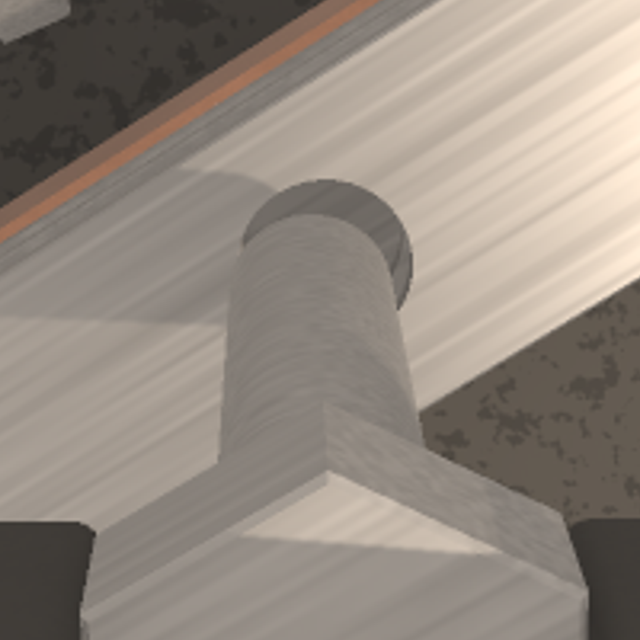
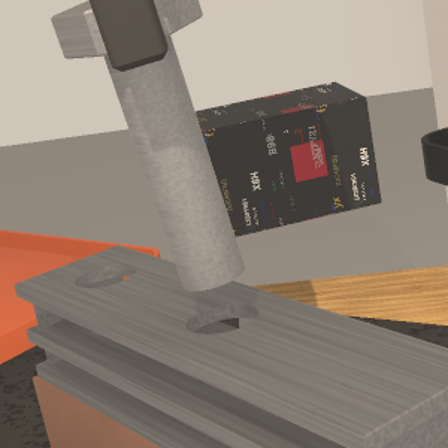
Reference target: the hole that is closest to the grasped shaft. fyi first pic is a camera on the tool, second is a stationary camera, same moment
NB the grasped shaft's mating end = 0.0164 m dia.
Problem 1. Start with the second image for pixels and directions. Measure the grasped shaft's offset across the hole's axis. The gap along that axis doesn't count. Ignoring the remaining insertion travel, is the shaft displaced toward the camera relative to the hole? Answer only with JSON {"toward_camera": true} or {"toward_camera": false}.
{"toward_camera": false}
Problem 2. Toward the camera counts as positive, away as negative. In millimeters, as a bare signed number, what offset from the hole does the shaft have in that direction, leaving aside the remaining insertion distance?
-1.7
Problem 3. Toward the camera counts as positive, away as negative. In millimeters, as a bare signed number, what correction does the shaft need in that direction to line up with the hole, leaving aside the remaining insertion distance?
1.7
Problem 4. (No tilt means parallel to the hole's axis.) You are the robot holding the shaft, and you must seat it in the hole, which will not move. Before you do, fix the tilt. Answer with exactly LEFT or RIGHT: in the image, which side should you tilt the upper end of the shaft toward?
RIGHT
